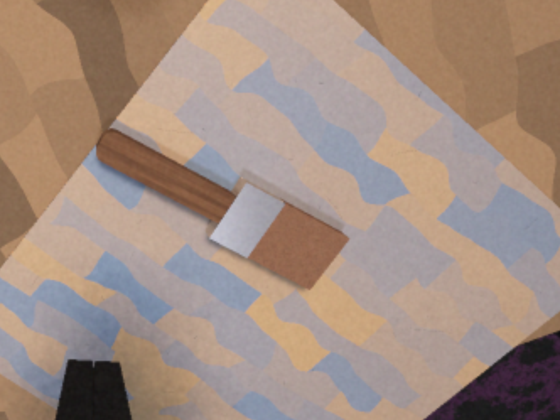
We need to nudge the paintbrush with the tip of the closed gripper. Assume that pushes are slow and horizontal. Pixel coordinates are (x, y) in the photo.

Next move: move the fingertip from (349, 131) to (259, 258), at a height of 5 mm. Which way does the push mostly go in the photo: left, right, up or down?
down

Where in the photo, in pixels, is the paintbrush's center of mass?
(231, 211)

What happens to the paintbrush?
It slides, and turns clockwise by about 30° (seen from above).
